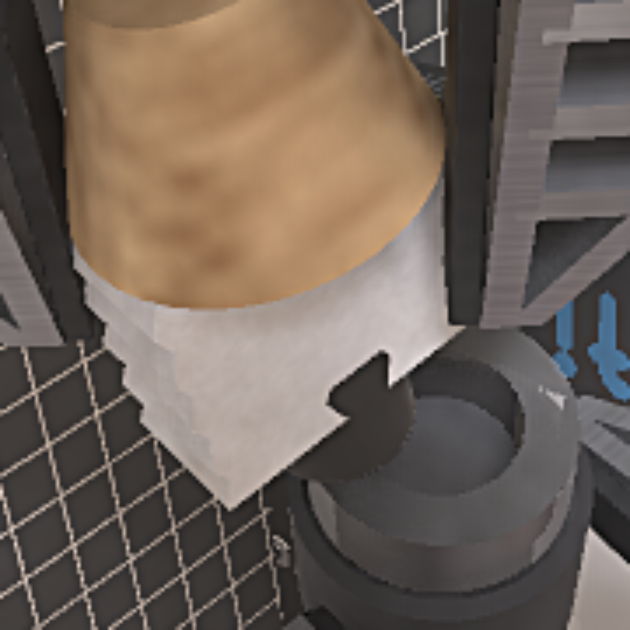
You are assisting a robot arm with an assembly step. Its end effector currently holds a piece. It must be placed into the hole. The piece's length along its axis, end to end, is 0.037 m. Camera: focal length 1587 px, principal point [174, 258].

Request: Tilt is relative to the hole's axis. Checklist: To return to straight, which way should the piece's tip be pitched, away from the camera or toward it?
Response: The tip should be pitched 7° away from the camera.

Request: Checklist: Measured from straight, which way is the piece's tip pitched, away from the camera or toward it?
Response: The tip is pitched 7° toward the camera.

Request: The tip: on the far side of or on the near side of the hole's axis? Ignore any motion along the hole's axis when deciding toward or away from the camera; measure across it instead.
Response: near side

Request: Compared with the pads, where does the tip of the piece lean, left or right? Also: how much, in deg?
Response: right, 9 degrees

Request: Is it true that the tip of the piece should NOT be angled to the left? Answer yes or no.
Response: no

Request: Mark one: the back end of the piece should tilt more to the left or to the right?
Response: right
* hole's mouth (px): [439, 420]
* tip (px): [338, 420]
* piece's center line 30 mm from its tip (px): [215, 57]
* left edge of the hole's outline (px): [355, 421]
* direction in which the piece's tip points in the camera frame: [0.28, 0.68, 0.68]
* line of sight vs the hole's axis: 31 degrees
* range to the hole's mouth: 10.6 cm
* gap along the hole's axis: 4.4 mm
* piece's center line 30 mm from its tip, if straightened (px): [315, 100]
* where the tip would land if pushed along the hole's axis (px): [340, 455]
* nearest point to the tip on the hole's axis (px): [440, 385]
